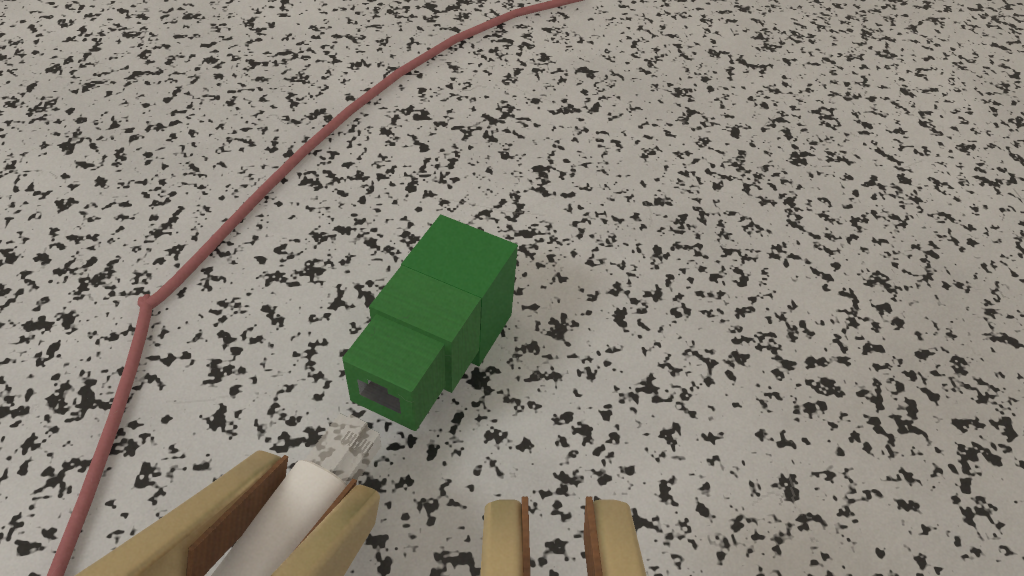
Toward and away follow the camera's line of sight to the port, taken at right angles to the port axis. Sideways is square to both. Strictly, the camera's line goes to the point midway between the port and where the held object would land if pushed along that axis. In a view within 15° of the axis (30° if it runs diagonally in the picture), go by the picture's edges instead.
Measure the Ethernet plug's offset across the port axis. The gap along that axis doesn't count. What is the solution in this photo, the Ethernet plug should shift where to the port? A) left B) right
A

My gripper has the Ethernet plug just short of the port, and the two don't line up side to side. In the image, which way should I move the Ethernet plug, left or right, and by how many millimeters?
Left, 1.0 mm

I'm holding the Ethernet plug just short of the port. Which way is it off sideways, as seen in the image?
Right.
